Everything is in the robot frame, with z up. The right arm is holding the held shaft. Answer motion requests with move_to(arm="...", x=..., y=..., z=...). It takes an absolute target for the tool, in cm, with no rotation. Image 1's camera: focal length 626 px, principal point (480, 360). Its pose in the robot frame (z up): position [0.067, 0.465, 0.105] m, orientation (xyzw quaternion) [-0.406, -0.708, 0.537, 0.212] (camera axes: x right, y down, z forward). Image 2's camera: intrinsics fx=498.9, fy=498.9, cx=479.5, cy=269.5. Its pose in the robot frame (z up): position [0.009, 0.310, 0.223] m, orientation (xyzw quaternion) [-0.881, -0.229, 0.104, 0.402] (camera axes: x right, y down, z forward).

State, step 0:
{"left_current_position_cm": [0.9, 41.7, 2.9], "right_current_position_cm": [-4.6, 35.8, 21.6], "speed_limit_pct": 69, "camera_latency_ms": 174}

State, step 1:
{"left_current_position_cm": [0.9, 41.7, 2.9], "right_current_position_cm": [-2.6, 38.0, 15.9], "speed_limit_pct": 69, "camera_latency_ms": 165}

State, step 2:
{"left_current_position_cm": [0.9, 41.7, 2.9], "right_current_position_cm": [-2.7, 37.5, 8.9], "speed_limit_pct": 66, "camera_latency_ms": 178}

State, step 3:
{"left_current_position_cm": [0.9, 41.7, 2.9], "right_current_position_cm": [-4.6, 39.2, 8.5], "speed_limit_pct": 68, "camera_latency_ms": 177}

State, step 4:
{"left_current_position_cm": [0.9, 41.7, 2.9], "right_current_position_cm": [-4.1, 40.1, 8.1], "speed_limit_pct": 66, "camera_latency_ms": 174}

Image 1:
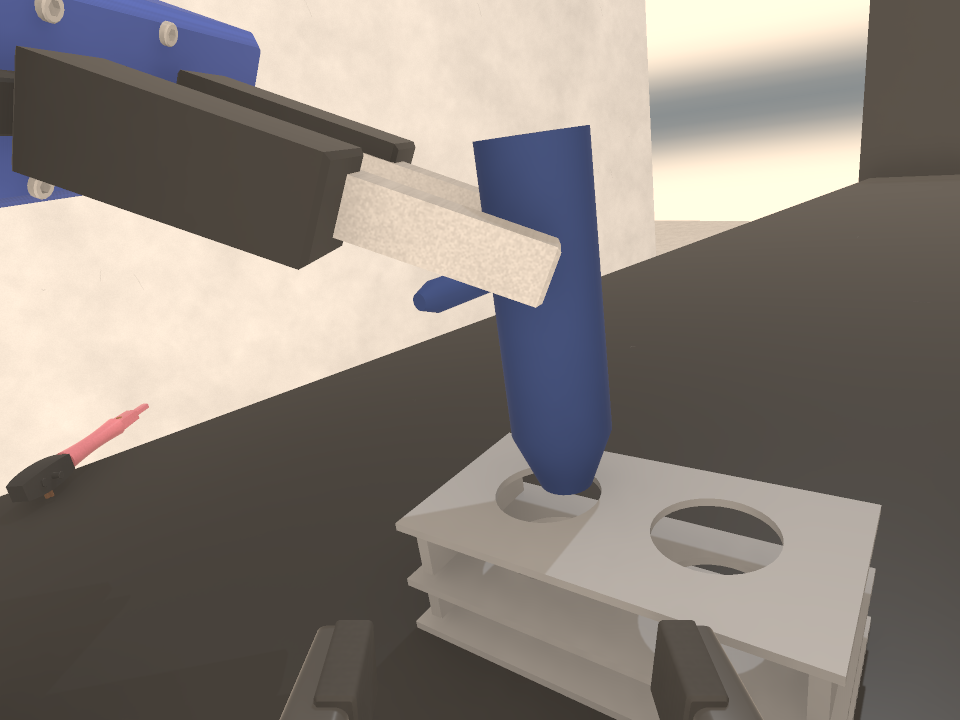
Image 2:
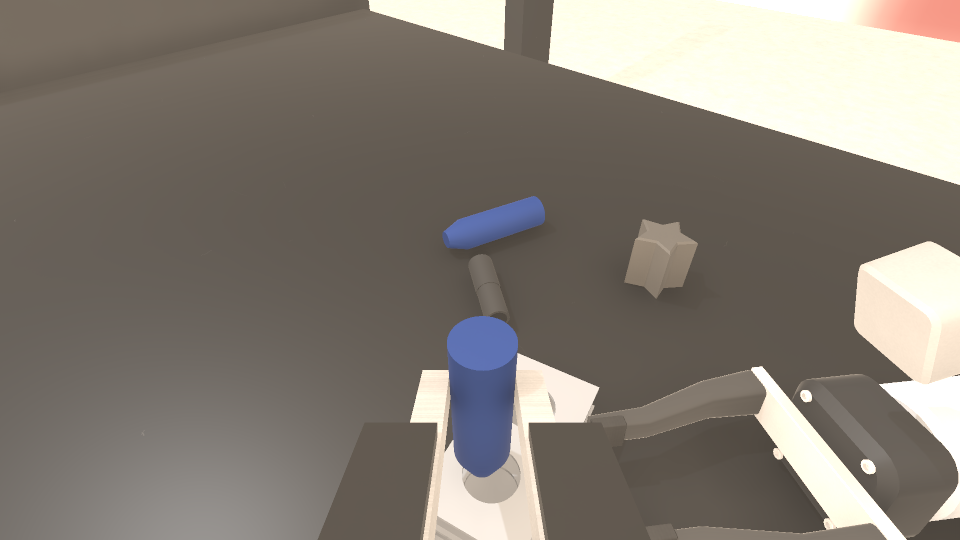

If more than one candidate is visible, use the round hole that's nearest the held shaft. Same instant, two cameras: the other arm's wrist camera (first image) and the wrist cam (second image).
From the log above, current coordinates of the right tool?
[-4.1, 40.1, 8.1]
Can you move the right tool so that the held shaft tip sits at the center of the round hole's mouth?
move_to(arm="right", x=-3.6, y=39.9, z=8.1)
